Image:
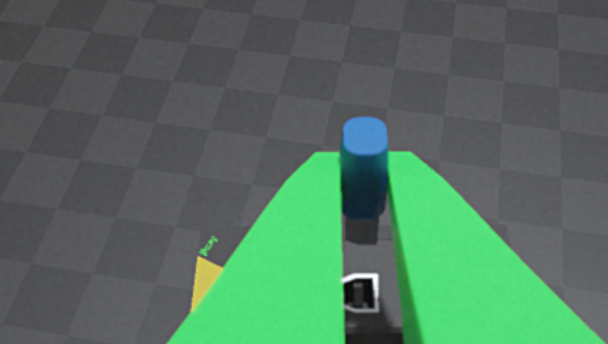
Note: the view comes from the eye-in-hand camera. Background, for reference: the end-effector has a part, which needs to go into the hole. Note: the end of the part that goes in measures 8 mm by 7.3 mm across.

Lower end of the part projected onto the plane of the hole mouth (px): (358, 288)
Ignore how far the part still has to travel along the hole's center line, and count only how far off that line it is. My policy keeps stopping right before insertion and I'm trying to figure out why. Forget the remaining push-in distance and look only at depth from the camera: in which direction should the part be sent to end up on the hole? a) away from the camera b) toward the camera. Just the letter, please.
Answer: b
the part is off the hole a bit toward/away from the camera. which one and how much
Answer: away, 1.2 mm
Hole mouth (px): (358, 293)
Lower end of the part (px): (360, 230)
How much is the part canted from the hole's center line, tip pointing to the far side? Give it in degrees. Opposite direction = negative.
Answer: -1
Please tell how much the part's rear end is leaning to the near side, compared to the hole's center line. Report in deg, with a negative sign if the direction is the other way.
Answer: -1
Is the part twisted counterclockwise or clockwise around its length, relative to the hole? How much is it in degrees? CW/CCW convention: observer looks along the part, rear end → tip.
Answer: 0 deg
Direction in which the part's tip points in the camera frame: [0.01, 0.70, 0.71]
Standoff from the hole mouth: 27.7 mm
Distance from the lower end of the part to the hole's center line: 1.2 mm
